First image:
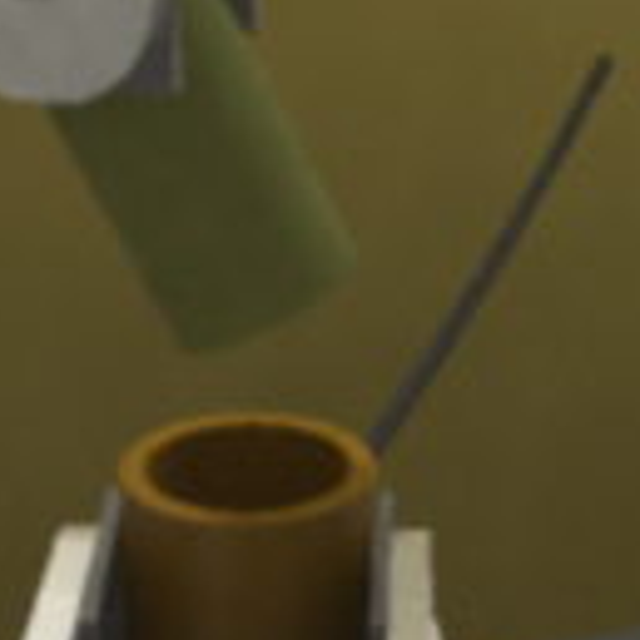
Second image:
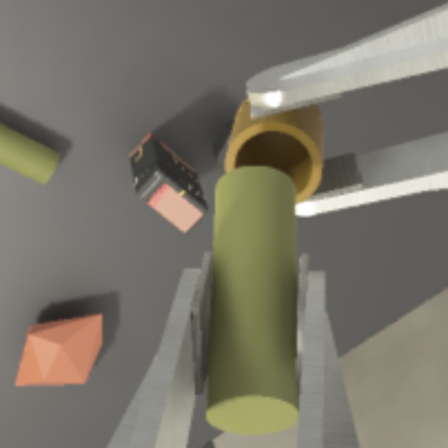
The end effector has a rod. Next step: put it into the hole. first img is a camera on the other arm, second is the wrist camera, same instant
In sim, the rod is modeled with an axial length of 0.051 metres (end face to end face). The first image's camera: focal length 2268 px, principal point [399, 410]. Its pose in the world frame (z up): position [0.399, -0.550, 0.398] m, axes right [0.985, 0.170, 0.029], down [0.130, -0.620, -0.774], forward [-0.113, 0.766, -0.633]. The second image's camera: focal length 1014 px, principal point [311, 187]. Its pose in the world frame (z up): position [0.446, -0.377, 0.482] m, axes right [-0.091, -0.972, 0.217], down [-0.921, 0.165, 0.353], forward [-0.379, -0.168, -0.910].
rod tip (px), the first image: [267, 302]
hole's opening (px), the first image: [248, 465]
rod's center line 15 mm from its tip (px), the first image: [182, 144]
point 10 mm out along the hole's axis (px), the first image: [245, 357]
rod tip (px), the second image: [255, 190]
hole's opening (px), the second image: [273, 167]
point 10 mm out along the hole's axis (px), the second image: [270, 186]
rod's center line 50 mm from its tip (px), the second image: [252, 411]
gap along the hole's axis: 14 mm
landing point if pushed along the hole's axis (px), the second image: [260, 162]
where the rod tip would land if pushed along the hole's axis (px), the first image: [270, 453]
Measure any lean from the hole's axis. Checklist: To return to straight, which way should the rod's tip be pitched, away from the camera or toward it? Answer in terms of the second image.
The tip should be pitched 26° away from the camera.
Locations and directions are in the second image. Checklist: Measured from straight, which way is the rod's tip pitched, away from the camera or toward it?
The tip is pitched 26° toward the camera.
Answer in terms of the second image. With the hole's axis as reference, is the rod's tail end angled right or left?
right
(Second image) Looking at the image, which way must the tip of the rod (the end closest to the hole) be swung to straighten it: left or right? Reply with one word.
right
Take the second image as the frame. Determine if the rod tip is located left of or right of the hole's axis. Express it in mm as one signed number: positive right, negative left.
-3
